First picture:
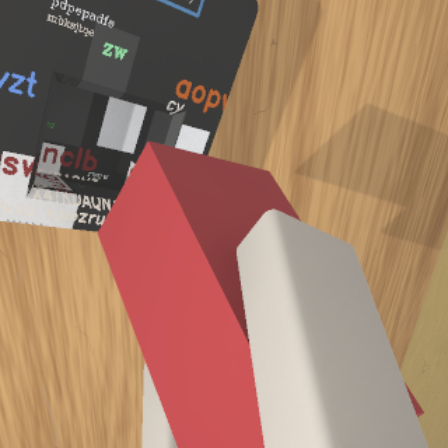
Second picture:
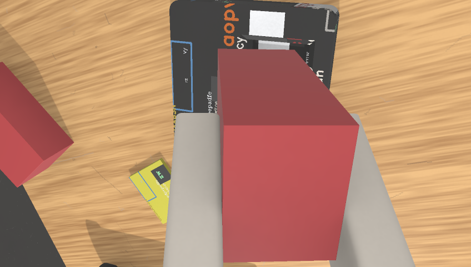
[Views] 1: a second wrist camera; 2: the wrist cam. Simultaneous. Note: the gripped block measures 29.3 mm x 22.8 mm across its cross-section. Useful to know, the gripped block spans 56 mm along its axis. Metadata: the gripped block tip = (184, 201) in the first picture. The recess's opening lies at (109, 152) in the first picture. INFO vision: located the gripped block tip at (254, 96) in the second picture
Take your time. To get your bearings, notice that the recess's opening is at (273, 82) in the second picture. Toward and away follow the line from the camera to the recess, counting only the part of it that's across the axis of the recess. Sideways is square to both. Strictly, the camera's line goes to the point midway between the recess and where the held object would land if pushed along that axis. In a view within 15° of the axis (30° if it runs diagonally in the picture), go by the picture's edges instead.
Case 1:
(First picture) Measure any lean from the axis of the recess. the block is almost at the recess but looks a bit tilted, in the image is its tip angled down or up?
its tip is angled up.
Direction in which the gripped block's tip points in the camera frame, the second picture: [-0.06, -0.42, 0.91]
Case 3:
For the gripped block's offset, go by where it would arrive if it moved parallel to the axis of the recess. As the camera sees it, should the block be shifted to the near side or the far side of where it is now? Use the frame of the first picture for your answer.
the near side
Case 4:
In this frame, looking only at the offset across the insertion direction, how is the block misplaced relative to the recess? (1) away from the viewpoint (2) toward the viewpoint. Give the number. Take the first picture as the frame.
1
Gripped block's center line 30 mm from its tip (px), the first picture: (244, 320)
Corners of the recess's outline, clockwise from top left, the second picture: (245, 40), (309, 45), (300, 123), (242, 115)
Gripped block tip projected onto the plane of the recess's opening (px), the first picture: (123, 154)
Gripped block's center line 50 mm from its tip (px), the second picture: (279, 181)
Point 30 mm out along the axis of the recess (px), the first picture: (173, 202)
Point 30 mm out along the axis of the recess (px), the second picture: (252, 108)
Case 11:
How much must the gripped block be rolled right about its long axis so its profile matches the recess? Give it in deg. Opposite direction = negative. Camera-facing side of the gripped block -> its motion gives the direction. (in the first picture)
0
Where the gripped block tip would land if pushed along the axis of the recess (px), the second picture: (274, 73)
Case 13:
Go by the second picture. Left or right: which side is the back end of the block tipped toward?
Right
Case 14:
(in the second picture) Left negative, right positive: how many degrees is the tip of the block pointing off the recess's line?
-21°
